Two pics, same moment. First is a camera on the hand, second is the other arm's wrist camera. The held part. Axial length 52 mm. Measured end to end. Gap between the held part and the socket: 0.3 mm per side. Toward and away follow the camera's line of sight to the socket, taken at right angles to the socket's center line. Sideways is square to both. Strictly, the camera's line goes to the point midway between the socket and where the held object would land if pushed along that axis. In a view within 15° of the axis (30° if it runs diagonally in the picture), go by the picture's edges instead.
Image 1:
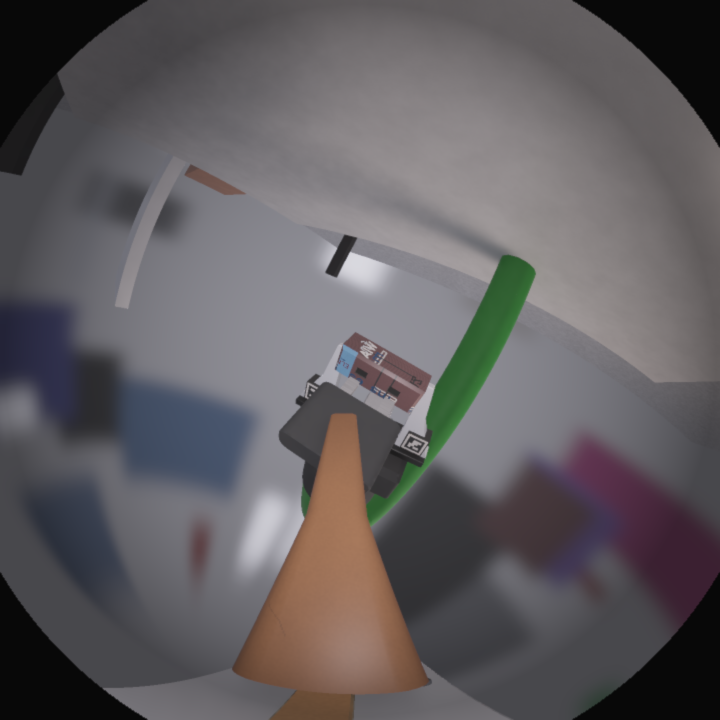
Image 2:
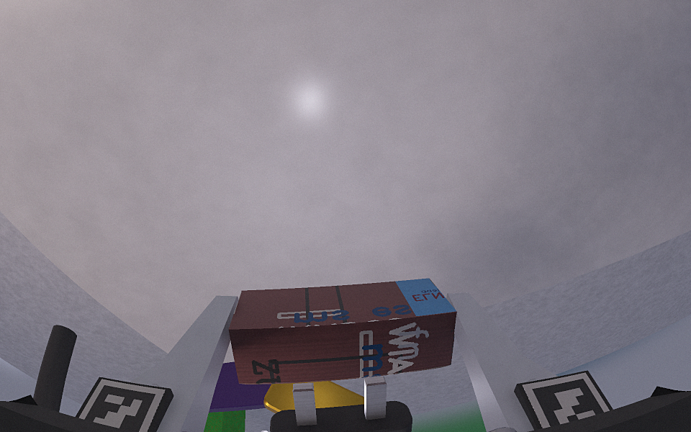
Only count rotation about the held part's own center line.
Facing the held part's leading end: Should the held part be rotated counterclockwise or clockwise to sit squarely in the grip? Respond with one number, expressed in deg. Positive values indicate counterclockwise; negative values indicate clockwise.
-18.2
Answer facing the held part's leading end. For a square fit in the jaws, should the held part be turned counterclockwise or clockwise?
Clockwise
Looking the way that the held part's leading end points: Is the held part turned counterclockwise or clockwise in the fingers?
Clockwise
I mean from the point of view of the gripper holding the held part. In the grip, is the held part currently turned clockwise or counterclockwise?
Clockwise
